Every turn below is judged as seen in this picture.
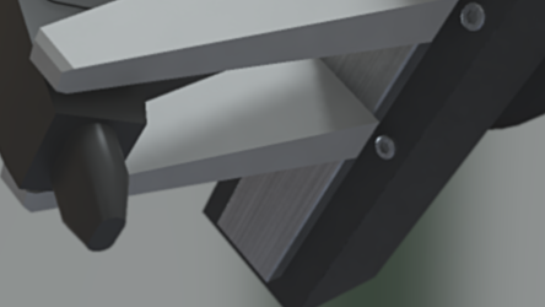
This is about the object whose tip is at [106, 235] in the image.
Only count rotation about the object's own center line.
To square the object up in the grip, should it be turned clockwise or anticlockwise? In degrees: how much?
6° anticlockwise
